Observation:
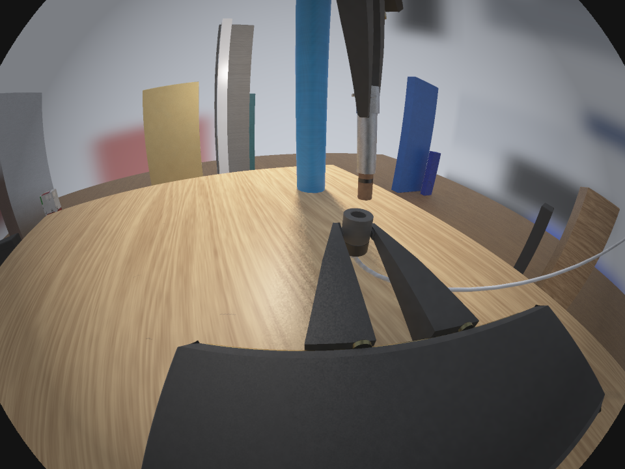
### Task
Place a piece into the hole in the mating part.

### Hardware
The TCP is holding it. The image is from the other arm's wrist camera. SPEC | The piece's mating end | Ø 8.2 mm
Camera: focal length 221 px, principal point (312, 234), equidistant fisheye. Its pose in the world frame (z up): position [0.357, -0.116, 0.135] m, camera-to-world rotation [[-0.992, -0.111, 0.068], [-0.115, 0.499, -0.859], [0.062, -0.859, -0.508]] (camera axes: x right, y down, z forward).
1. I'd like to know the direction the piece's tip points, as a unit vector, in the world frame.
[-0.10, 0.02, -0.99]

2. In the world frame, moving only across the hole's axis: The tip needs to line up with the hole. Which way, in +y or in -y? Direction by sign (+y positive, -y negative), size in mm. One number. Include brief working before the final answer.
Move right ≈ -2.2 mm, along [-0.99, 0.14, 0.03]
Move away from the camera ≈ -1.2 mm, along [-0.14, -0.99, 0.01]
y: -2.2 × 0.14 + -1.2 × -0.99 = 0.9 mm
Answer: 0.9

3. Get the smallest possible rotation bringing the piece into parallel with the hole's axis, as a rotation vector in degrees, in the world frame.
[-2, -4, 0]

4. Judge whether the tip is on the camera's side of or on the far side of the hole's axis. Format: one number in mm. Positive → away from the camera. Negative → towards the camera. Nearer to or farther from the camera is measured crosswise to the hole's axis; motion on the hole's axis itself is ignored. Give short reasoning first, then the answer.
Tip at (364, 198), hole at (358, 214)
Gap along the axis ≈ 9.7 mm
Pushed straight in, it lands at (362, 213)
Its miss has a component of 0.8 px away from the camera
Scale that way ≈ 0.72 px/mm
Offset = 0.8 / 0.72 = 1.1 mm
Answer: 1.1

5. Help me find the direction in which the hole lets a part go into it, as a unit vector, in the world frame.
[-0.03, -0.01, -1.00]

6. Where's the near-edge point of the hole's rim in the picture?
(358, 217)

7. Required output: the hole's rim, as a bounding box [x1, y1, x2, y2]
[350, 210, 366, 217]

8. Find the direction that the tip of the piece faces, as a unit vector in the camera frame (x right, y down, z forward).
[0.03, 0.88, 0.48]

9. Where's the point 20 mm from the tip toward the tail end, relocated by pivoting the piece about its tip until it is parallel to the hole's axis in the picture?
(368, 163)

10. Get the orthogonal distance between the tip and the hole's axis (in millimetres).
2.5
